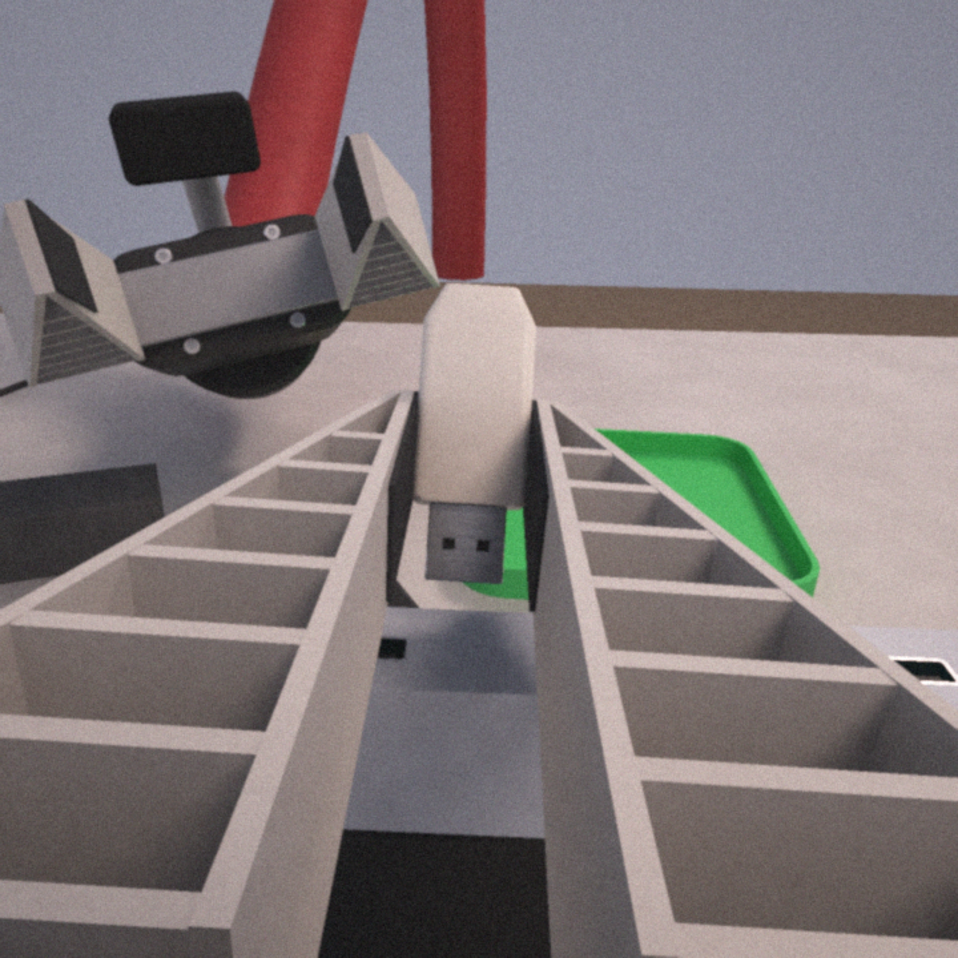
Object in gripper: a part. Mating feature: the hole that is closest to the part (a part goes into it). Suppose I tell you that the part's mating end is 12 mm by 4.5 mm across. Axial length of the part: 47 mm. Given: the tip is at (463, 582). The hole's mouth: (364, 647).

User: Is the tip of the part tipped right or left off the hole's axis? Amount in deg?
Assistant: 5 degrees left
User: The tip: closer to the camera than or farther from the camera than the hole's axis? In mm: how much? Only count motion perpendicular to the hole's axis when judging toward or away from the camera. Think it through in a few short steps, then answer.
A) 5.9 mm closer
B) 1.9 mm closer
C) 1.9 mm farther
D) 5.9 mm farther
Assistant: Tip at (463, 582), hole at (364, 647)
Gap along the axis ≈ 7.5 mm
Pushed straight in, it lands at (462, 622)
Its miss has a component of 23.0 px farther from the camera
Scale that way ≈ 3.88 px/mm
Offset = 23.0 / 3.88 = 5.9 mm
=> D
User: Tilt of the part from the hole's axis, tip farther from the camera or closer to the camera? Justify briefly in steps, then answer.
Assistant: If it were straight, the part would be seen about 57° from end-on
It's seen about 90° from end-on
Its rear end leans 90 - 57 = 33° farther from the camera, so its tip points closer to the camera
=> closer
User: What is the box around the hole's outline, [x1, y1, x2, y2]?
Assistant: [320, 636, 407, 659]
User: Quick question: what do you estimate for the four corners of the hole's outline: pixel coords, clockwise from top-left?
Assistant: (327, 636), (407, 639), (403, 659), (320, 656)
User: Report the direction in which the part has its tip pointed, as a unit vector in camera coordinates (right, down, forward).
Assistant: [-0.06, 0.99, -0.12]
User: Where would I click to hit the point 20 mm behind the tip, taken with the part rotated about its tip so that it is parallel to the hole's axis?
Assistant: (465, 464)
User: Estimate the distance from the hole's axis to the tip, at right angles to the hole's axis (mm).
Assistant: 16.3
